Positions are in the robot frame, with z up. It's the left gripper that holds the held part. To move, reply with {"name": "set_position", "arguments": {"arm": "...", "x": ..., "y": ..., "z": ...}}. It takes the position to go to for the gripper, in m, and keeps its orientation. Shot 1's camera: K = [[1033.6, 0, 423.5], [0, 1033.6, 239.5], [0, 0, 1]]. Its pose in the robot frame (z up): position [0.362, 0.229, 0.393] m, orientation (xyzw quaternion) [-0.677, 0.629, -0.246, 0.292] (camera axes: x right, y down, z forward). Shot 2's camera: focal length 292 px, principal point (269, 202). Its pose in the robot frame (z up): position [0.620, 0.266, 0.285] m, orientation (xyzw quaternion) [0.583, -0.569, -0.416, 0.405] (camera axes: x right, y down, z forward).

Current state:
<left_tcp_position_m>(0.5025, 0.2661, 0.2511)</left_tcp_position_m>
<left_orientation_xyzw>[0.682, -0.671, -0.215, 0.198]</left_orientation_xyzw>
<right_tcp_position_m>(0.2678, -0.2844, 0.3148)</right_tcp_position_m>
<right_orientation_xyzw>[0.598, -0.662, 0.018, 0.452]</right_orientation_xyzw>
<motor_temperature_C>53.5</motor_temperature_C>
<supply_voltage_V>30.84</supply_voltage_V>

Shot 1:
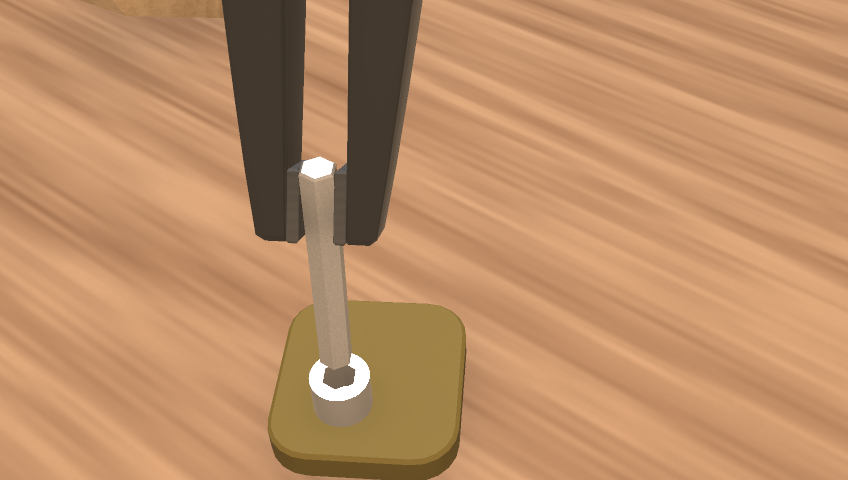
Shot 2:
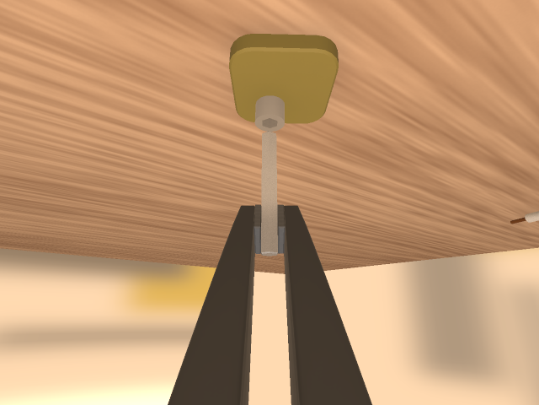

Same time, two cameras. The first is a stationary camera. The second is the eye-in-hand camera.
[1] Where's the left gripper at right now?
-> (0.5025, 0.2661, 0.2511)
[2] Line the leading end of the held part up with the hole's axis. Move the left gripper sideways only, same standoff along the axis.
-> {"name": "set_position", "arguments": {"arm": "left", "x": 0.5024, "y": 0.2660, "z": 0.2511}}
